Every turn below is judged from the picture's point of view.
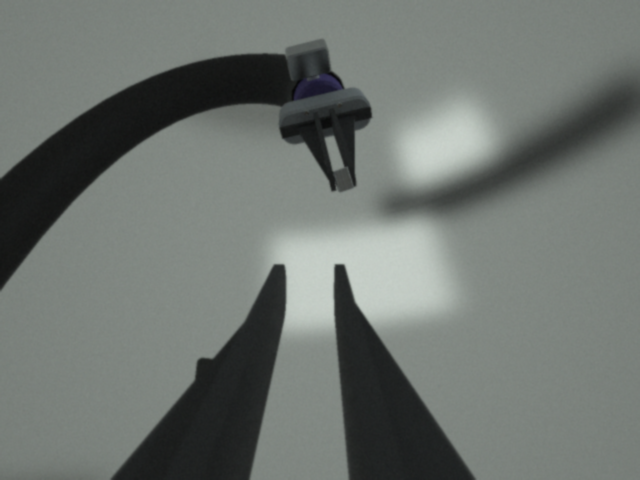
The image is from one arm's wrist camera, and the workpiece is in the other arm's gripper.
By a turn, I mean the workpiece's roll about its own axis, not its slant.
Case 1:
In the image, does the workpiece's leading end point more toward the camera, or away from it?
Toward
